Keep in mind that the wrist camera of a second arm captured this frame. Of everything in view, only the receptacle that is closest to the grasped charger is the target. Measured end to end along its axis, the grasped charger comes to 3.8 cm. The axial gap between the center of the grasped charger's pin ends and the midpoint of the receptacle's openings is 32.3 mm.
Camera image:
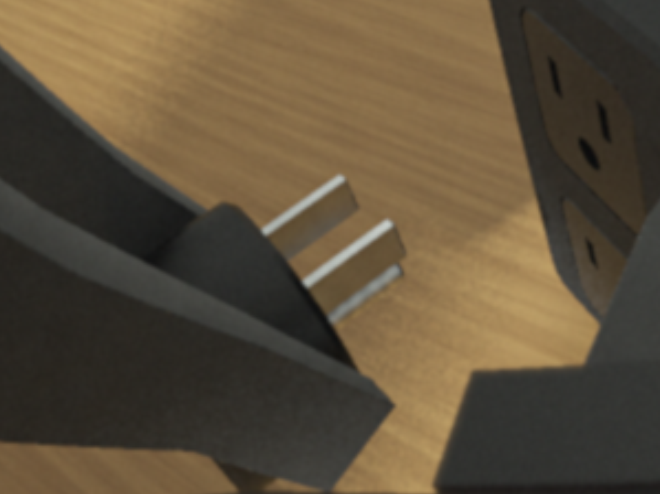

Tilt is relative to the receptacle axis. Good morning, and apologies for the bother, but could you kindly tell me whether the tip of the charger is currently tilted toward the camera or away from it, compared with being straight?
Away
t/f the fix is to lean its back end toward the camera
false
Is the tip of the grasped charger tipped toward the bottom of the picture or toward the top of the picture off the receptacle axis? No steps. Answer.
up
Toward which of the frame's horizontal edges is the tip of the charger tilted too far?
Toward the top edge
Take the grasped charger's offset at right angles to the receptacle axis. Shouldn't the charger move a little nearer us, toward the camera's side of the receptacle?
Yes
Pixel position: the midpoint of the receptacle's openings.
(583, 125)
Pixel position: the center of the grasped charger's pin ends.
(384, 238)
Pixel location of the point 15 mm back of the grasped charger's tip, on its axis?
(300, 299)
